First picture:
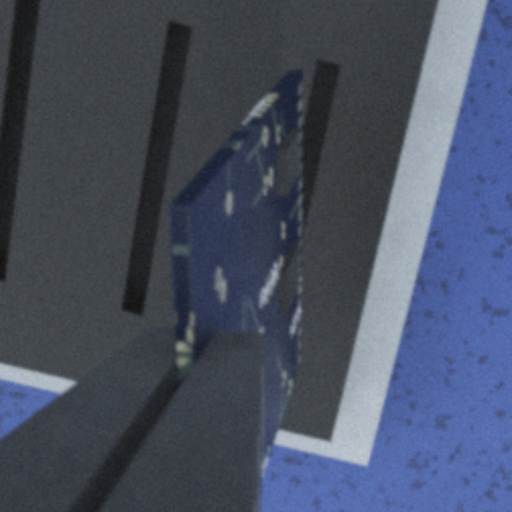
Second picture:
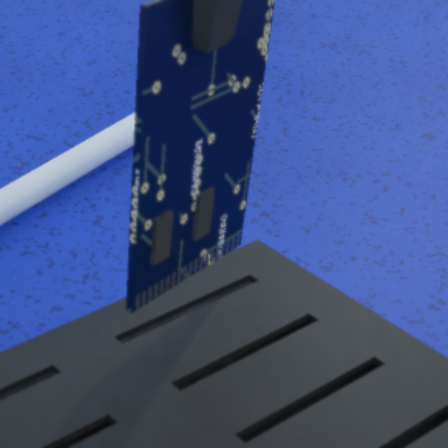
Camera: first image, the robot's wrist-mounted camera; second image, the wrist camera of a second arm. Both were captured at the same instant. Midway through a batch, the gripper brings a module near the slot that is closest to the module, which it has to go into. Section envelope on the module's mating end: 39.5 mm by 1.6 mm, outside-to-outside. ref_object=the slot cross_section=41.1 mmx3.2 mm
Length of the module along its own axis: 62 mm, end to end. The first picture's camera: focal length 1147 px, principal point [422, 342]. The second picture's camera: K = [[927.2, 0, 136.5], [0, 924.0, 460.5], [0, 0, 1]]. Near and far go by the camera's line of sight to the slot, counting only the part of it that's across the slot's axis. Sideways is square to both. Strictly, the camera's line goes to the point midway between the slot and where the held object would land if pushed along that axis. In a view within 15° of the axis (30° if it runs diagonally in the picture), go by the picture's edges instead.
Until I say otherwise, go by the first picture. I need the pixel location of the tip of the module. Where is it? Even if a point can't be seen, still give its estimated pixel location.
[296, 222]
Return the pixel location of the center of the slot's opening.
[297, 210]
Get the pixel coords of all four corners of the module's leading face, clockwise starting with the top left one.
[290, 68], [303, 69], [302, 360], [290, 359]
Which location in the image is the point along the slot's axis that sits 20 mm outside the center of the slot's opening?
[275, 250]
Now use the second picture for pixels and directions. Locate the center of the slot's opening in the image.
[189, 307]
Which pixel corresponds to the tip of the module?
[186, 276]
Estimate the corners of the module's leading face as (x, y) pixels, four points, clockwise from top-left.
[125, 311], [234, 243], [240, 245], [131, 314]
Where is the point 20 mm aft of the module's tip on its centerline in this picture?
[194, 195]
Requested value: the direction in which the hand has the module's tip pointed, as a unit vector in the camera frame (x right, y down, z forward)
[-0.05, 0.72, 0.69]
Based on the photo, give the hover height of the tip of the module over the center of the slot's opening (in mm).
8 mm
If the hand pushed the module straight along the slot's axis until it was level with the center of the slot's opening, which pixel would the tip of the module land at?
[184, 306]
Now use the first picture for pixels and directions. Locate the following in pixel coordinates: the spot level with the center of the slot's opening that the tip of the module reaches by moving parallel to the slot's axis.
[304, 207]
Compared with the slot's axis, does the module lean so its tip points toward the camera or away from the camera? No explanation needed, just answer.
Toward
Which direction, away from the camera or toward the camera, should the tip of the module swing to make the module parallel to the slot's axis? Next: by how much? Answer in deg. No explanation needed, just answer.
Away, 2 deg
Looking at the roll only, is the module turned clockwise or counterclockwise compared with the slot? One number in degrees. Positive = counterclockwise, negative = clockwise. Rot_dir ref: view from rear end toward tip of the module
11
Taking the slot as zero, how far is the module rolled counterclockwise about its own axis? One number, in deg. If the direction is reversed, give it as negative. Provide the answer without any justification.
11
